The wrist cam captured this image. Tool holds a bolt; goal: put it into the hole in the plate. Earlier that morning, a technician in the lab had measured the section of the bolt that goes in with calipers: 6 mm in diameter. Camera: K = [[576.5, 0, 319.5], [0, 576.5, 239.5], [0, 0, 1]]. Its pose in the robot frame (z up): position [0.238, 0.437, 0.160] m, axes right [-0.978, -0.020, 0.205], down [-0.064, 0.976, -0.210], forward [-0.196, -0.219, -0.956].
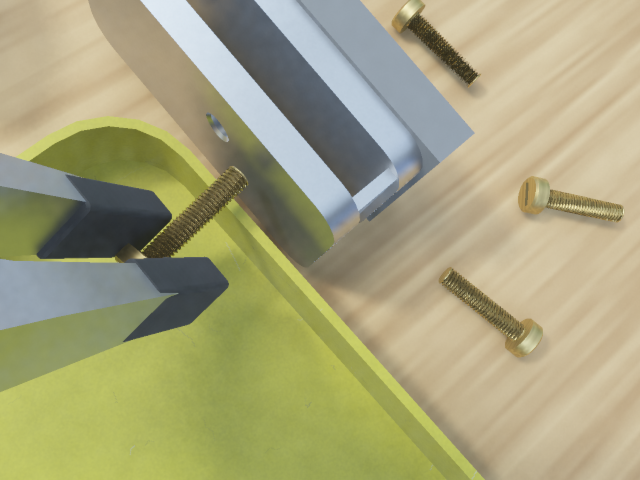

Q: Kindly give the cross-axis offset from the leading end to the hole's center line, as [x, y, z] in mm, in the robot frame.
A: [8.3, -9.0, -1.2]
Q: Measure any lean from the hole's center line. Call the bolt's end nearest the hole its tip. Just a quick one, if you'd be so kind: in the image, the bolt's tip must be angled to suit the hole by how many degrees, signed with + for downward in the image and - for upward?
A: +6°
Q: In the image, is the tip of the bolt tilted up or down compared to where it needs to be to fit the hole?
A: up
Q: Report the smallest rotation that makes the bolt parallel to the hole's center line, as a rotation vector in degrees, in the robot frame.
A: [0, 0, -6]
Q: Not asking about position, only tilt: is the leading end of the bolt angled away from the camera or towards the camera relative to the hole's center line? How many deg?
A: Away, 2°
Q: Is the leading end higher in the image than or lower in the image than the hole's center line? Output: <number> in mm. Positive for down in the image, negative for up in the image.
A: 11.5
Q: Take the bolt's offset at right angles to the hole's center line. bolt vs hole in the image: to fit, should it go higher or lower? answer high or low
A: high
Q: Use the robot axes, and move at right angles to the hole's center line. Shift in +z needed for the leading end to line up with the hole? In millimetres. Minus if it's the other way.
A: -1.2
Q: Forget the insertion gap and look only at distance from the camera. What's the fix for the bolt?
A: Move it away from the camera.
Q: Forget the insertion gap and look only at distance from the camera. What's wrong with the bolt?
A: Too close to the camera.
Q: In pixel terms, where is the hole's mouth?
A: [217, 127]
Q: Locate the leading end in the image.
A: [239, 175]
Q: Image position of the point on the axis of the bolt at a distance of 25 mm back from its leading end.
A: [157, 253]
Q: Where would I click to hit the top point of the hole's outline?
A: [208, 115]
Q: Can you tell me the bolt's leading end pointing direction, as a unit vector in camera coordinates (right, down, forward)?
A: [0.66, -0.70, 0.29]
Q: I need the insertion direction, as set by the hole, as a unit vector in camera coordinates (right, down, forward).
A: [0.73, -0.61, 0.29]
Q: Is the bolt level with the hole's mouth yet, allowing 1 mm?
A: No
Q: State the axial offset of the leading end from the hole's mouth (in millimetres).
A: 3.6 mm
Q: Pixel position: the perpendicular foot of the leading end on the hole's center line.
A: [204, 136]
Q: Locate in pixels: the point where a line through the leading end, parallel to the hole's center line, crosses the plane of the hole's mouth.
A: [251, 166]
